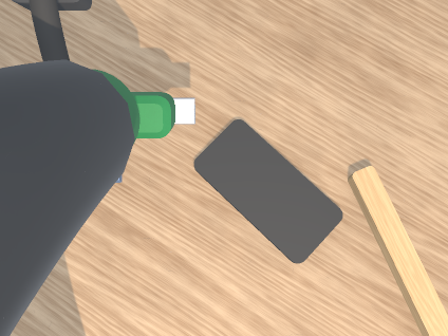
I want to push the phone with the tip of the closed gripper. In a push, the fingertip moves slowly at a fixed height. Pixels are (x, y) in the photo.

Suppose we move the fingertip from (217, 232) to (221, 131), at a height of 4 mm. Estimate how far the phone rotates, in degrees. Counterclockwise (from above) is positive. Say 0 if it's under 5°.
-29
